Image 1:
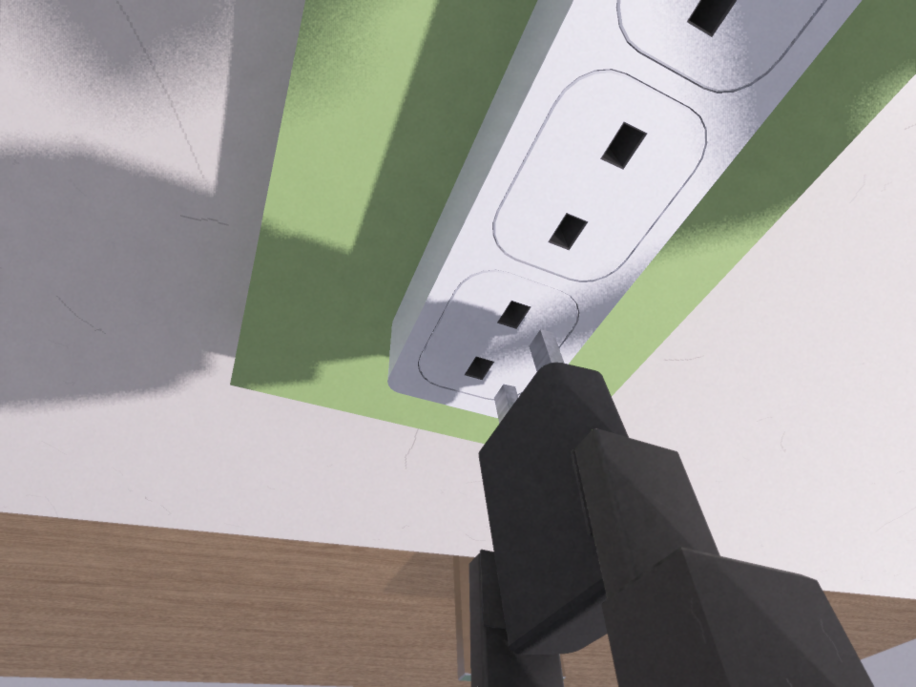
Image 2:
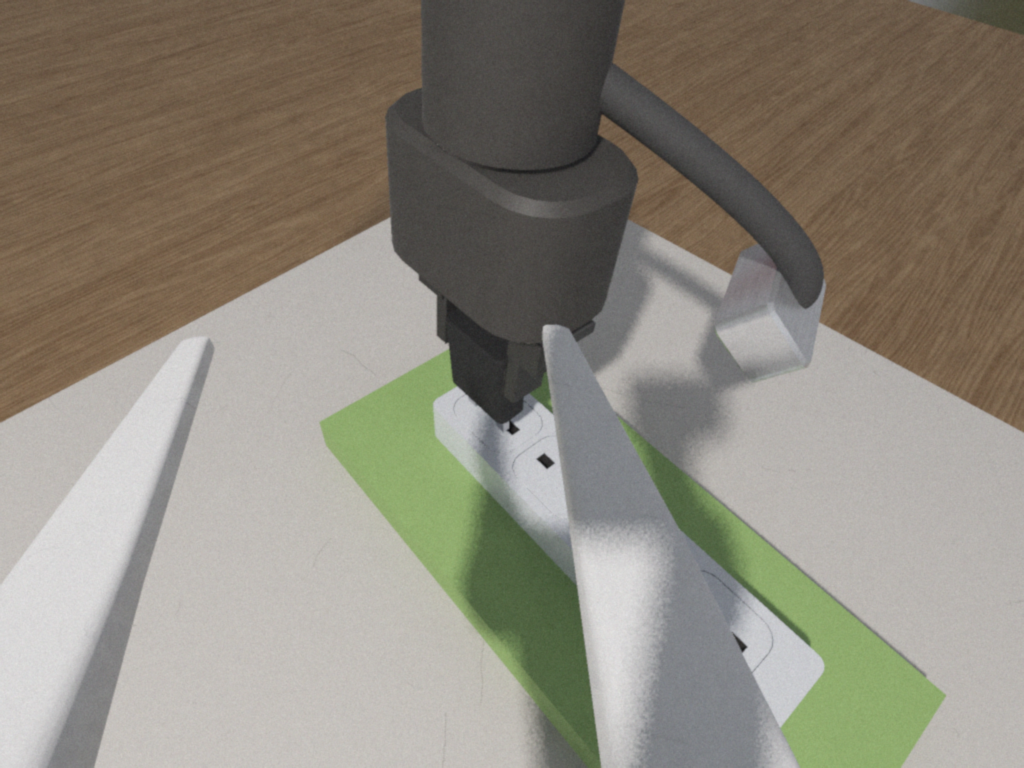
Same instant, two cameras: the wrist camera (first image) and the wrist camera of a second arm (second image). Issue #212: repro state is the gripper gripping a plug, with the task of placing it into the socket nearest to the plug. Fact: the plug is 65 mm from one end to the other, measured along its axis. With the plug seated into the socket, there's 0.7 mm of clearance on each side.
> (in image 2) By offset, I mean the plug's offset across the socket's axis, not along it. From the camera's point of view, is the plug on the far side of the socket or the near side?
The near side
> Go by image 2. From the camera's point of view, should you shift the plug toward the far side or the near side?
The far side
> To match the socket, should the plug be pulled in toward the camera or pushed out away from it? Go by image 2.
Pushed out
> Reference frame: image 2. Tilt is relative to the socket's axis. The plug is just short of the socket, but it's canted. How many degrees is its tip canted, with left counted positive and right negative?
-3°
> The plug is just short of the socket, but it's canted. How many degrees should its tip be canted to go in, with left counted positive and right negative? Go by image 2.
+3°
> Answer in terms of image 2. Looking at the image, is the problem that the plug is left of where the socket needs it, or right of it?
It's left of it.
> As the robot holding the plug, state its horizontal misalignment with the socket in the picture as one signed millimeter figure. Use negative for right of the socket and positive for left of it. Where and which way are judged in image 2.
+5.2 mm
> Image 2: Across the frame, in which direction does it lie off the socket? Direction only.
left
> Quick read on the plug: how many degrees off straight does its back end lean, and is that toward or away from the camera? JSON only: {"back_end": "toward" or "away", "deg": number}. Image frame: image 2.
{"back_end": "toward", "deg": 3}
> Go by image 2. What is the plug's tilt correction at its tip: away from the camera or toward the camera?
The tip needs 3° toward the camera.
